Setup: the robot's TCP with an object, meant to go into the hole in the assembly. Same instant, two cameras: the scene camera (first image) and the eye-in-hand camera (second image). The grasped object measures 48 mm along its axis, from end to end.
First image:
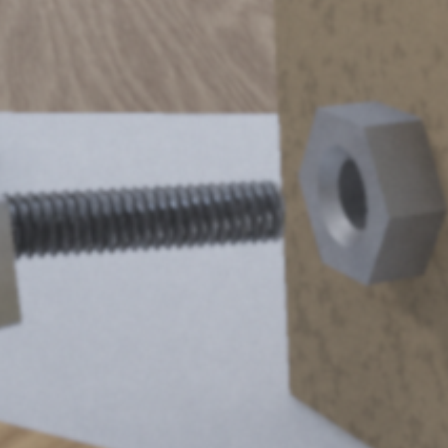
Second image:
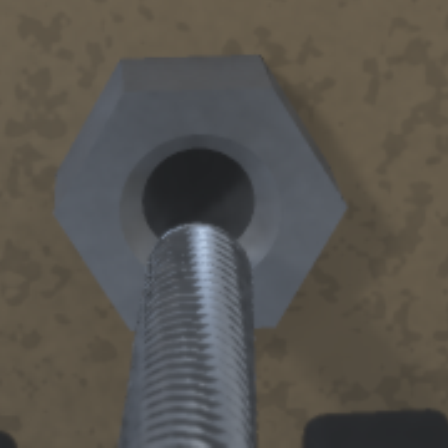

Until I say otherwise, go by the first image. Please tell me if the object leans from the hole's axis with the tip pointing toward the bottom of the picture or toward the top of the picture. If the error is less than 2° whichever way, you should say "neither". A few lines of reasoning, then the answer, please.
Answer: Tip at (275, 211)
20 mm back along its center line: (113, 220)
If it were straight, that would be at (119, 234)
The difference has a component of 14.3 px toward the top of the picture
At about 8.62 px/mm, that's 14.3 / 8.62 = 1.7 mm
Its back end leans asin(1.7 / 20) = 5° that way, so its tip points toward the bottom of the picture
So: down

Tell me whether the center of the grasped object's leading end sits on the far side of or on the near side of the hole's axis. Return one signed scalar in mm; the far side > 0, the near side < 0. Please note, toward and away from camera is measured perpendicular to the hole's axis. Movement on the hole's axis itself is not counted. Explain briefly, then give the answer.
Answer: The first image: tip at (275, 211), hole at (342, 196)
The second image: tip at (198, 271), hole at (200, 211)
Let g be the gap along the axis, d the offset away from the first image's camera, and s the offset downward in the first image
s ≈ 0.6 mm
In the first image it looks 8.3 mm out along the axis: 0.89 g + 0.46 d = 8.3
In the second image it looks -0.9 mm across the axis (right is positive): -0.99 d + 0.14 s = -0.9
Solving: g = 8.8 mm, d = 1.0 mm
So: +1.0

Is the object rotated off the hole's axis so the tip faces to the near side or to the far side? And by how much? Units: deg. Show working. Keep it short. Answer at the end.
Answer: If it were straight, the object would be seen about 65° from end-on
It's seen about 69° from end-on
Its back end leans 69 - 65 = 4° to the far side, so its tip points to the near side
So: near side, 4°
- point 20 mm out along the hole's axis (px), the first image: (192, 218)
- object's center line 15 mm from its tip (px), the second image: (193, 365)
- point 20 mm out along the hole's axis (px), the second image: (223, 335)
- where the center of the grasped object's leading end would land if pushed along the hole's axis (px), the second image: (190, 221)
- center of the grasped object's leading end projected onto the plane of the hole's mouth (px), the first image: (339, 201)
